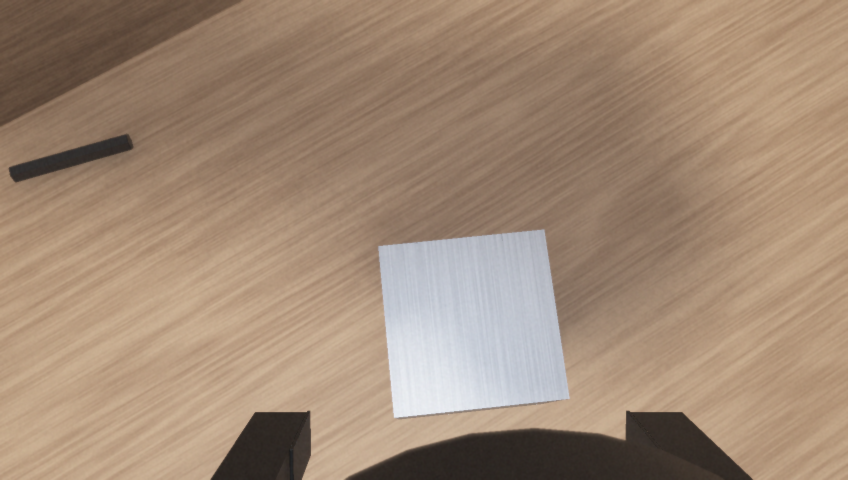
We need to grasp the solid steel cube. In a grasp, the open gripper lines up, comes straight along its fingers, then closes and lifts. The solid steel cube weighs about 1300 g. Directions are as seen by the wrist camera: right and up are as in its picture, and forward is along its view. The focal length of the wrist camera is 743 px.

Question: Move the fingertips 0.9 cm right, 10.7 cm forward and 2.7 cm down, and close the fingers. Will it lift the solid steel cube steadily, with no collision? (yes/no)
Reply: no
